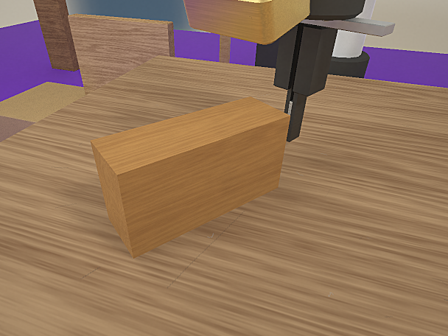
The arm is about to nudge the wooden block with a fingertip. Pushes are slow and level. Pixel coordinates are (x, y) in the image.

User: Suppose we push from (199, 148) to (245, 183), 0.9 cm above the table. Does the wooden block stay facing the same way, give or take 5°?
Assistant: No.
